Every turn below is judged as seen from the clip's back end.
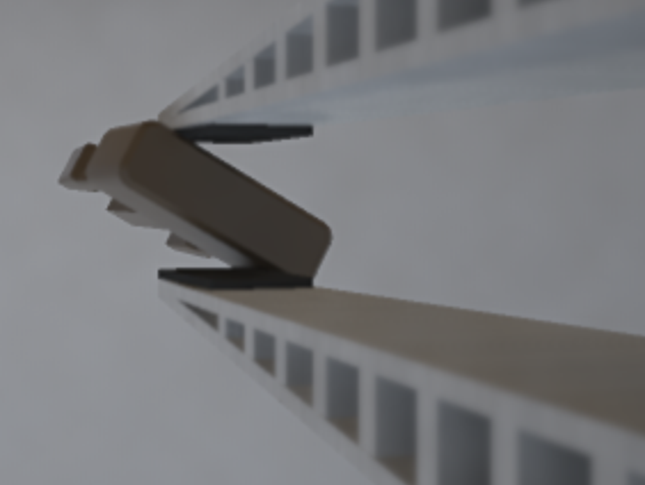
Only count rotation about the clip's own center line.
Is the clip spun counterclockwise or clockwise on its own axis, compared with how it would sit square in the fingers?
Clockwise
